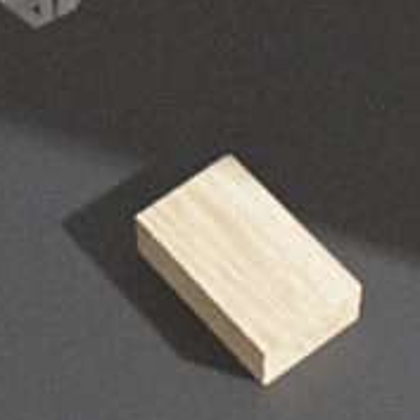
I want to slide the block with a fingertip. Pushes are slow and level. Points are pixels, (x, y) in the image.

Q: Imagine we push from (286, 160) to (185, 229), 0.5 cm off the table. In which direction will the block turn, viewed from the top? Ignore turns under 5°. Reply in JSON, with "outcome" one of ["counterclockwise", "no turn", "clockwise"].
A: {"outcome": "counterclockwise"}
